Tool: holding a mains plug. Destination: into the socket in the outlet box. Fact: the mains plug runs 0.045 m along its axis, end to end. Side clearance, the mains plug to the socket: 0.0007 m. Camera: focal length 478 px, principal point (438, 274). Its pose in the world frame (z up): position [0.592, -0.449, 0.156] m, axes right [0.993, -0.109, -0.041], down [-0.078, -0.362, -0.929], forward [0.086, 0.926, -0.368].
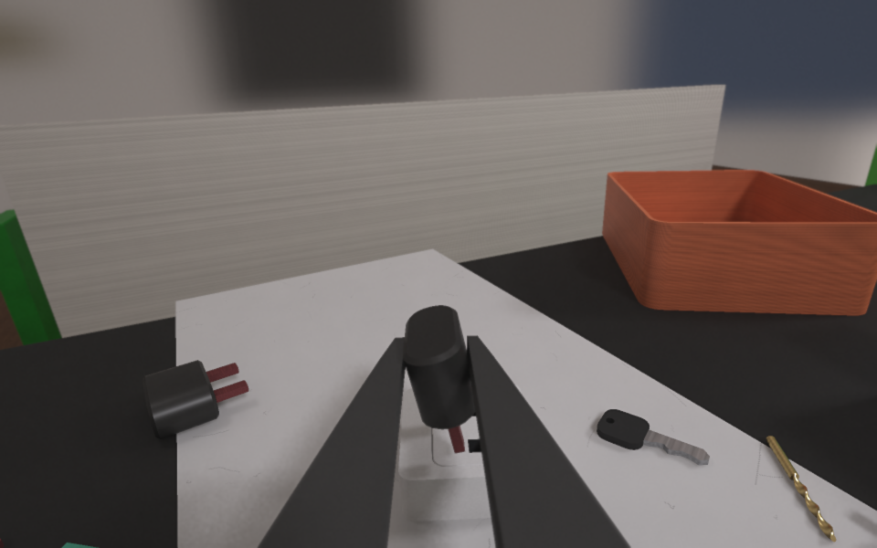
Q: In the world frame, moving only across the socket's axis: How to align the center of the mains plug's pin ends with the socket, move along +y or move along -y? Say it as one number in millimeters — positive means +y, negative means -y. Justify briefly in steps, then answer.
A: Move right ≈ 5.9 mm, along [0.99, -0.14, 0.00]
Move to the far side ≈ 9.9 mm, along [0.14, 0.99, 0.00]
y: 5.9 × -0.14 + 9.9 × 0.99 = 9.0 mm
So: 9.0

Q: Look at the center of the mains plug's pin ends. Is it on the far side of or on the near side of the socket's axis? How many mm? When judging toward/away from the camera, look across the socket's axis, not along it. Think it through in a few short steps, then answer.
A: Leading end at (458, 429), socket at (472, 427)
Gap along the axis ≈ 7.4 mm
Pushed straight in, it lands at (458, 443)
Its miss has a component of 16.3 px to the near side
Scale that way ≈ 1.65 px/mm
Offset = 16.3 / 1.65 = 9.9 mm
So: near side, 9.9 mm

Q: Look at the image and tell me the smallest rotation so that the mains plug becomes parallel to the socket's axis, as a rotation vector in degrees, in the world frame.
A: [3, 11, 0]

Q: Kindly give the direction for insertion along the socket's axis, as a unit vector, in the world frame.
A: [0.00, 0.00, -1.00]

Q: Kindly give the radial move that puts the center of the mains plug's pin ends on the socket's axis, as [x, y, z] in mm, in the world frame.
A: [7.2, 8.9, 0.0]

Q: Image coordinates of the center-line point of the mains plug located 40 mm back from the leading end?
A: (434, 342)

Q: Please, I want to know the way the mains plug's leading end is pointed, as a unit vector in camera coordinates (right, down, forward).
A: [0.23, 0.91, 0.33]
